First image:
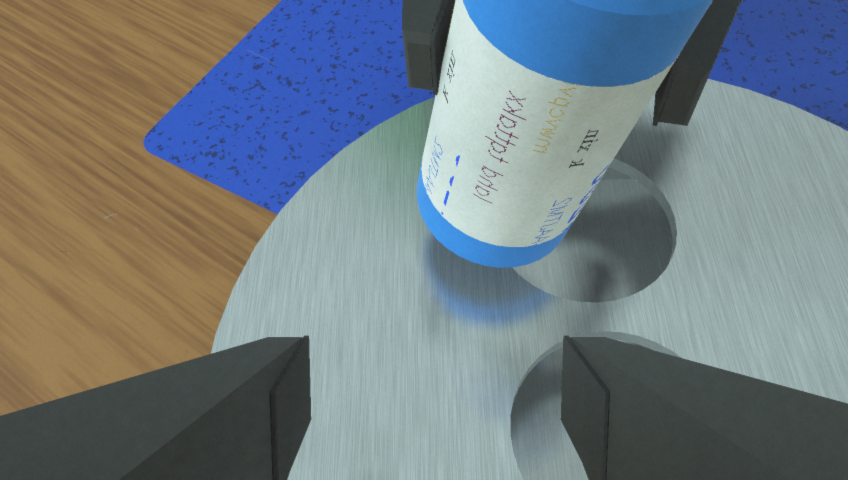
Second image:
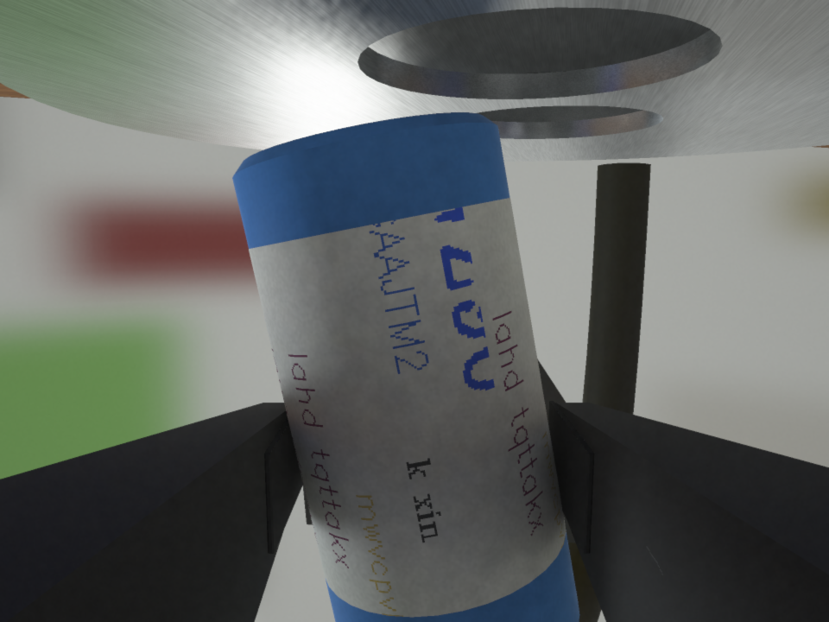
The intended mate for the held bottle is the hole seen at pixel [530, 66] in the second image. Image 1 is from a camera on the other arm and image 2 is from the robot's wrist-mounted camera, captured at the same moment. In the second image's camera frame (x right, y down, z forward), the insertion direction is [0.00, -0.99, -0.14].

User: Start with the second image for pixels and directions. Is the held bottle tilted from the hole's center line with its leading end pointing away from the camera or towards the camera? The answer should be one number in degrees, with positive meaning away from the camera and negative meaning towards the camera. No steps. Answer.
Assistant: -1
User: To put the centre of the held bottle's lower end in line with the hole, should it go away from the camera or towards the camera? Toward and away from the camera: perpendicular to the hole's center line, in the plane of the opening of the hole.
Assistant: Towards
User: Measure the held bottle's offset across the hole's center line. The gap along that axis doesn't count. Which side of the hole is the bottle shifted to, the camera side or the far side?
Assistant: The far side, 4.8 mm.
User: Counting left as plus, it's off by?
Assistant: 27.2 mm
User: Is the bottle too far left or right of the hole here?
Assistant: left
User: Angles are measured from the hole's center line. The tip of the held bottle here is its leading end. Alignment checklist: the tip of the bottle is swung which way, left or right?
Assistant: left
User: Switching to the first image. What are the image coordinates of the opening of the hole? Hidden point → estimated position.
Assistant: (583,221)
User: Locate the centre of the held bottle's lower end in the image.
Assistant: (493,201)
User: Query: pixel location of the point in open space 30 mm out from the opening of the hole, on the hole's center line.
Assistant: (600,158)
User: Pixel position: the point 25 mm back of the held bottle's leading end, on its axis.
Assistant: (514,149)
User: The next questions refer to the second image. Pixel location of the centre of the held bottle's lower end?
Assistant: (364,143)
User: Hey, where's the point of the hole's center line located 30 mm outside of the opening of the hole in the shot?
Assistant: (525,255)
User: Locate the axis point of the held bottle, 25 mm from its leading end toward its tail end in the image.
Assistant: (392,286)
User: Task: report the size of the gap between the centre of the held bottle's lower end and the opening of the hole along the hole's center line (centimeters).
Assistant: 1.12
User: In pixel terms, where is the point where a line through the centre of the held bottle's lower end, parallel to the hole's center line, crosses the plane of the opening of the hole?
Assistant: (363,74)
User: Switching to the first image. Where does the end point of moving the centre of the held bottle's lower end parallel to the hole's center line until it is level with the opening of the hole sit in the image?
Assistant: (491,222)
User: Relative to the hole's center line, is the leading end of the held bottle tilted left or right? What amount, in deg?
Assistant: 11° left
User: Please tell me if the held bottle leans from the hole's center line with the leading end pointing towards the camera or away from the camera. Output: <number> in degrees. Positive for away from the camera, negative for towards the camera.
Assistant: +1
